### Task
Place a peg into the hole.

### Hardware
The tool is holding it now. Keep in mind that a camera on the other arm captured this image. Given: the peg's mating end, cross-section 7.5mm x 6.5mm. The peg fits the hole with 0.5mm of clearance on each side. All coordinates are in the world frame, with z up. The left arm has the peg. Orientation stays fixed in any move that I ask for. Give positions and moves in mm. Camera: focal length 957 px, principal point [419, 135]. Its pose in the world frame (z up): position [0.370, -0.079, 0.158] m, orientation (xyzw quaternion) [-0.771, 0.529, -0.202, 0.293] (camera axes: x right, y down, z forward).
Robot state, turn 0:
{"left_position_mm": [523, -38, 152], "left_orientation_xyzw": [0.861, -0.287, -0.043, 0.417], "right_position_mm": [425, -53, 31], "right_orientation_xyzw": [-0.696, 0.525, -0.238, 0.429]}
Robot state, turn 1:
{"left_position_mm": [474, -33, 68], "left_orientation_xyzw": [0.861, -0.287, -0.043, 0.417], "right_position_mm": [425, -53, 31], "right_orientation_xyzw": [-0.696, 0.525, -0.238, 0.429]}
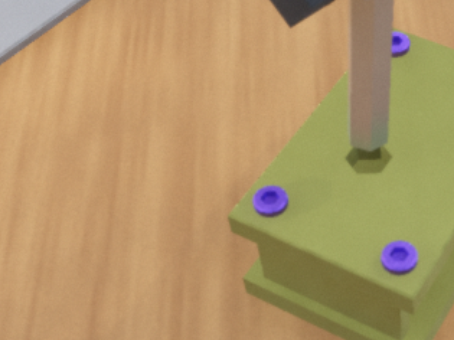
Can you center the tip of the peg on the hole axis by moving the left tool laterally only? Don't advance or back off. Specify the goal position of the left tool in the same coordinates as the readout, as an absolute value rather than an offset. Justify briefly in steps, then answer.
Now at [474, -33, 68]
Move by [3, 1, 0]
x: 474 + 3 = 477
y: -33 + 1 = -32
z: 68 + 0 = 68
Answer: [477, -32, 68]
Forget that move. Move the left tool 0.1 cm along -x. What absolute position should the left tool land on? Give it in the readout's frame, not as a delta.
[473, -33, 68]
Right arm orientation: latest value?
[-0.696, 0.525, -0.238, 0.429]
